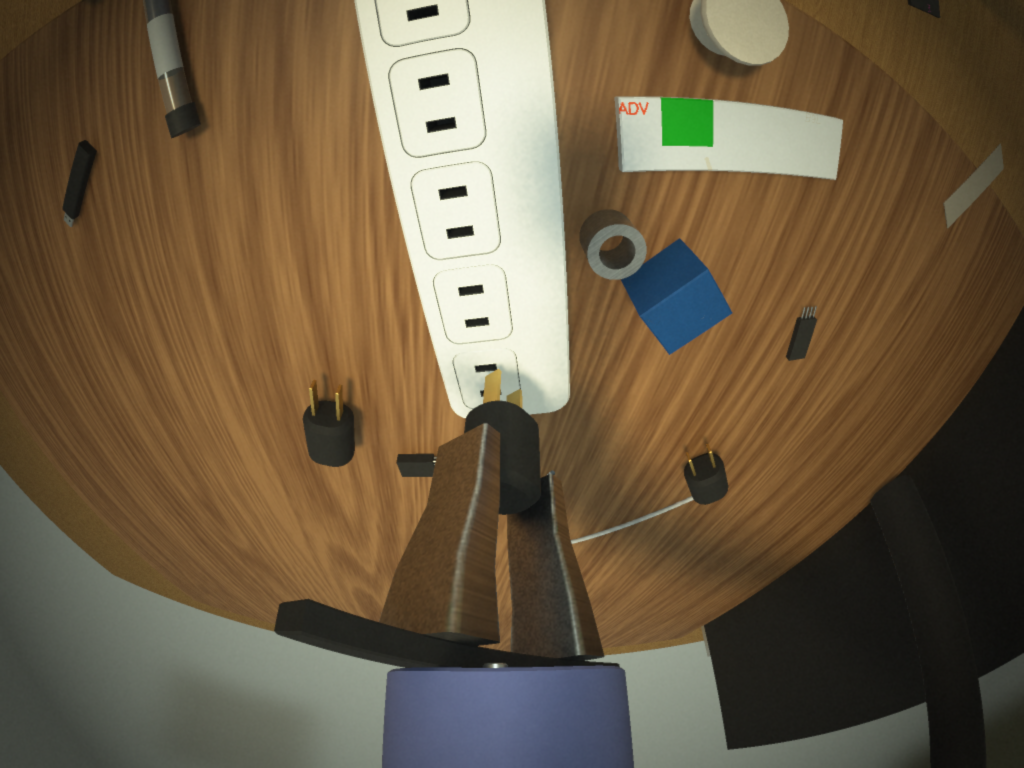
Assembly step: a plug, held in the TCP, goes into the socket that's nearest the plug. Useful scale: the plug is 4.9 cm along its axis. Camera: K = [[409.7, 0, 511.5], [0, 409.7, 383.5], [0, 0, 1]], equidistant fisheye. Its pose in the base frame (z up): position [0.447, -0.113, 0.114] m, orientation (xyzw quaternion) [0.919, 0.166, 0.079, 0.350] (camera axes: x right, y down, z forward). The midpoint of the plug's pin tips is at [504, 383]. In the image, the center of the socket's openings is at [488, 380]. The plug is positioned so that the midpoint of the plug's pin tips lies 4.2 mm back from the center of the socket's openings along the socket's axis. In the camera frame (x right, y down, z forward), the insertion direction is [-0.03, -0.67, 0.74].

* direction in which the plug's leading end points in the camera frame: [0.01, -0.70, 0.71]
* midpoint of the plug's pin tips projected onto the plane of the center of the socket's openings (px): [503, 375]
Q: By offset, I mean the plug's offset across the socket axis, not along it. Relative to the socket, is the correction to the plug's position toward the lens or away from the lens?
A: Away from the lens
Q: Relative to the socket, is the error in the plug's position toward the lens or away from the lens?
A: Toward the lens
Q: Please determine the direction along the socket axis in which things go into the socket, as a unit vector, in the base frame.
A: [0.00, 0.00, -1.00]
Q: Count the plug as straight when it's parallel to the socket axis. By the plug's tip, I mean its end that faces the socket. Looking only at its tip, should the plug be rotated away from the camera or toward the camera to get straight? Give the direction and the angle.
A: Away from the camera, 3°
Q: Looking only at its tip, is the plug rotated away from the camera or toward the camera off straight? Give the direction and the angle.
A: Toward the camera, 3°
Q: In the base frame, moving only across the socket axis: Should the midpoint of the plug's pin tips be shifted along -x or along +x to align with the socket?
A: -x
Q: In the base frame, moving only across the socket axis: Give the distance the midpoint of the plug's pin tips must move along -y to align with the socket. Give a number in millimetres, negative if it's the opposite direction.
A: 4
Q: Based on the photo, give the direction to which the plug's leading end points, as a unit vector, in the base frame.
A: [0.03, 0.06, -1.00]
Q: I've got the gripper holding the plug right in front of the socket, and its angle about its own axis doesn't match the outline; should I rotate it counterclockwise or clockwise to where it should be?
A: Rotate it 31° clockwise.
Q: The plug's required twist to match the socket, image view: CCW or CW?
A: CW
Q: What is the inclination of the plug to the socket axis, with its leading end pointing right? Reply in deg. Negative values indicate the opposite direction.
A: 2
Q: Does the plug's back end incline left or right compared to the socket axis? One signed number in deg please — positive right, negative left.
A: -2
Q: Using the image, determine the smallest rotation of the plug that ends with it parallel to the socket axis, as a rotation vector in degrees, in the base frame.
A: [-3, 1, 0]
